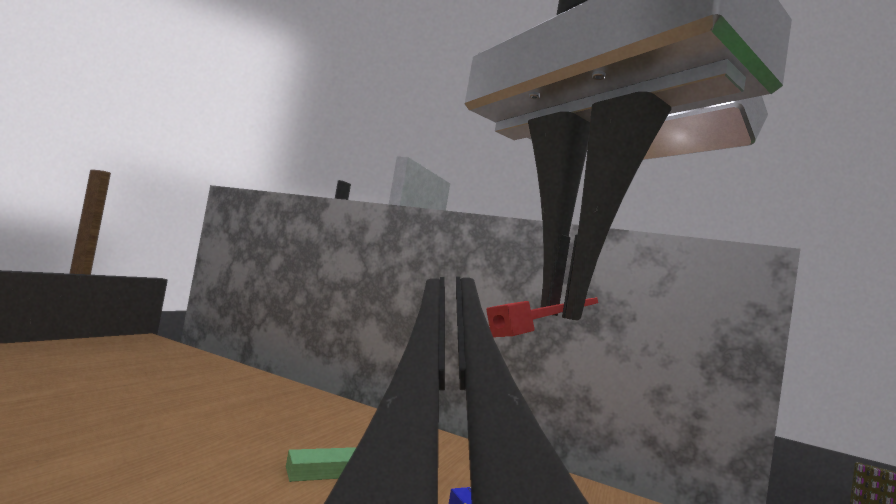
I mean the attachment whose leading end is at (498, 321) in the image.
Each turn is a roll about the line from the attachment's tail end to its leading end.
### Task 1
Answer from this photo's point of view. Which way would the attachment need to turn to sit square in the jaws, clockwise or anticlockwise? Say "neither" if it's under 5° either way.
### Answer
Clockwise
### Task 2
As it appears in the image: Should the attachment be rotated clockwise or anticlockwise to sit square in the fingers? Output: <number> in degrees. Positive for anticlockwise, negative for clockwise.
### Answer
-15
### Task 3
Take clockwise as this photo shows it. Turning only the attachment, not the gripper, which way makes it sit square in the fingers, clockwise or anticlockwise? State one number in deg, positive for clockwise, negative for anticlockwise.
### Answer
+15
